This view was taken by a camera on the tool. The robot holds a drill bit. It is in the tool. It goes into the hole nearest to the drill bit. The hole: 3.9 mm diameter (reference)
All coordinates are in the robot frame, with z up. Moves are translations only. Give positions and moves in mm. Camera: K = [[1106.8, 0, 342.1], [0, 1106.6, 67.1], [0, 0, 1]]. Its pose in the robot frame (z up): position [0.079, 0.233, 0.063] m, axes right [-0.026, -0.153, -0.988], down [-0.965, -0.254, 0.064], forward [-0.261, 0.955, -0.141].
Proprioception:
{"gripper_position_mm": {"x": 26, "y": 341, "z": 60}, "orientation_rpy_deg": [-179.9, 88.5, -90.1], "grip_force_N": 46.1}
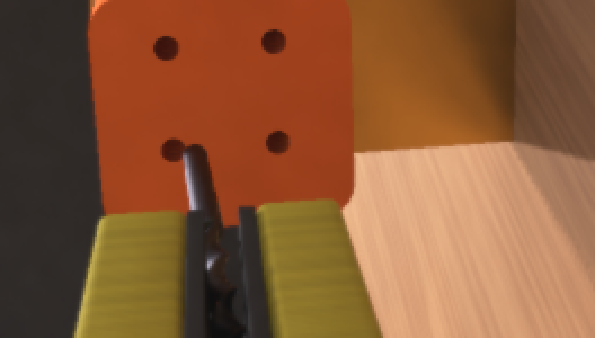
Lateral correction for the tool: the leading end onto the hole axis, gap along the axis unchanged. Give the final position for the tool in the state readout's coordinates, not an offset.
{"x": 23, "y": 341, "z": 63}
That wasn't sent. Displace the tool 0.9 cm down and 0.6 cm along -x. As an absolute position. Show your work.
Now at {"x": 26, "y": 341, "z": 60}
Move by {"x": -6, "y": 0, "z": -9}
x: 26 - 6 = 20
y: 341 + 0 = 341
z: 60 - 9 = 51
So: {"x": 20, "y": 341, "z": 51}
